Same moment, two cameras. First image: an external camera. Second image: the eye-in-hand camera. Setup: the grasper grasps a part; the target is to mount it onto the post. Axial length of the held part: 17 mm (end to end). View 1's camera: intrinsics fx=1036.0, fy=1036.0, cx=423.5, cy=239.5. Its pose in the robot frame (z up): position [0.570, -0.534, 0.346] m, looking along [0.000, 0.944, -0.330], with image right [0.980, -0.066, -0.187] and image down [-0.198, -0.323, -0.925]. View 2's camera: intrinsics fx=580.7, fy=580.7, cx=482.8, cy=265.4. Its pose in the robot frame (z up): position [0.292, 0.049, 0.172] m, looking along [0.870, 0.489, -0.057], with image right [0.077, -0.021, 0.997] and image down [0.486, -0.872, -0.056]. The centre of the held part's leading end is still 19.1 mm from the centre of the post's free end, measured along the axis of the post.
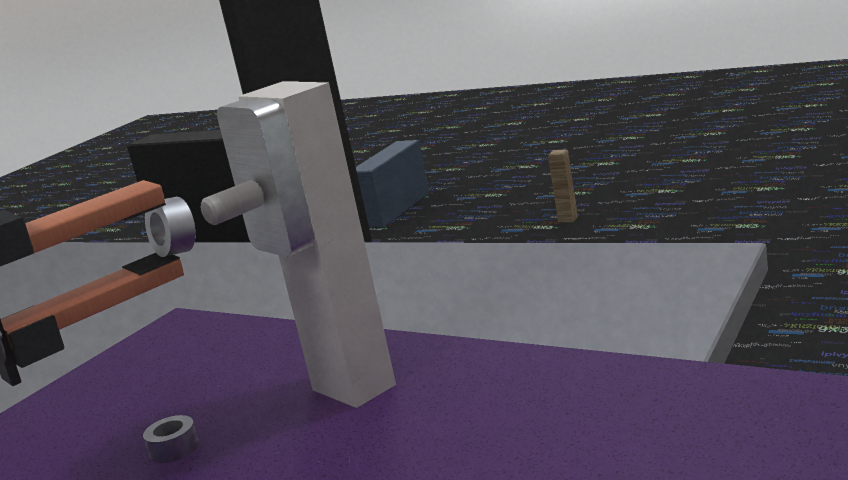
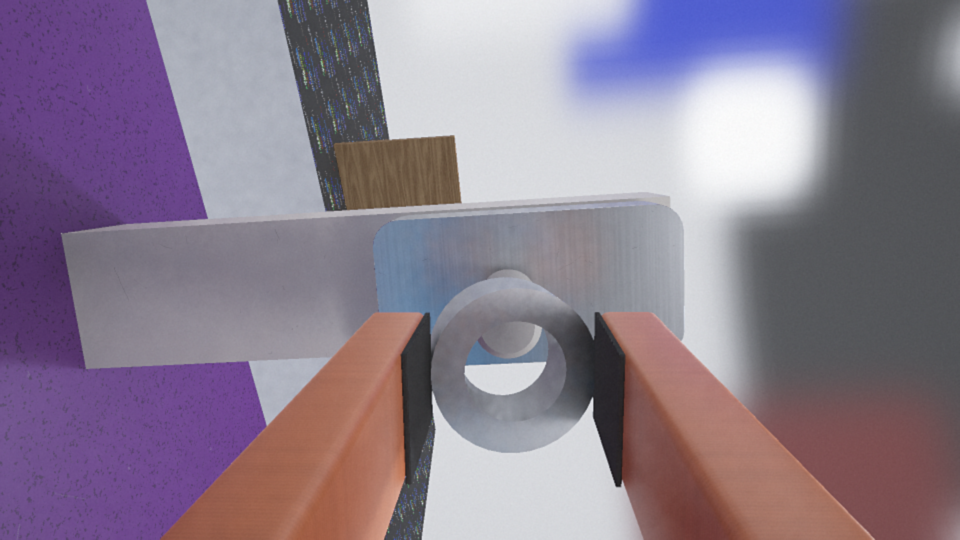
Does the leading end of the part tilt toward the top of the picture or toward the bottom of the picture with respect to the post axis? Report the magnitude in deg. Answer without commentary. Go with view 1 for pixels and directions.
down, 9.7°
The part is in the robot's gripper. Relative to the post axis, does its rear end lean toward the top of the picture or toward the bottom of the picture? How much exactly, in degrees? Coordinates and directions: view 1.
up, 9.7°
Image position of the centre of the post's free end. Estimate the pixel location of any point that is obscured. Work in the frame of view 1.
x=207, y=212
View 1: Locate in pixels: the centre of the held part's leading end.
x=182, y=224
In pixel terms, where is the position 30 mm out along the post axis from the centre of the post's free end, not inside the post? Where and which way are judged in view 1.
x=166, y=229
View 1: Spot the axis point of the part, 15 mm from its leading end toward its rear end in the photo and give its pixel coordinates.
x=160, y=228
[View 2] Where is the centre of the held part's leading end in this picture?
x=503, y=351
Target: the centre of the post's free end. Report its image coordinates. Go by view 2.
x=507, y=327
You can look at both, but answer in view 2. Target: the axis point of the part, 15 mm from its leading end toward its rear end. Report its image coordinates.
x=514, y=369
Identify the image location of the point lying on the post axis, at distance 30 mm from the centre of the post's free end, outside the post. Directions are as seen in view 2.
x=506, y=364
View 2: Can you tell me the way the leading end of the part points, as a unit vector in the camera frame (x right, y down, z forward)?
[-0.11, -0.12, 0.99]
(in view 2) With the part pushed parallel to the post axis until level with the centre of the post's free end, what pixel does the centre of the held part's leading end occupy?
x=504, y=329
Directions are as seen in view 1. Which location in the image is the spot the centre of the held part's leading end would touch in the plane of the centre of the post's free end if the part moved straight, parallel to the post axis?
x=207, y=213
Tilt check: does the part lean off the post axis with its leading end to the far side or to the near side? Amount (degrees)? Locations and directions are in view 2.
far side, 3.2°
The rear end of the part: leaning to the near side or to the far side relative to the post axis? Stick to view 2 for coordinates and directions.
near side
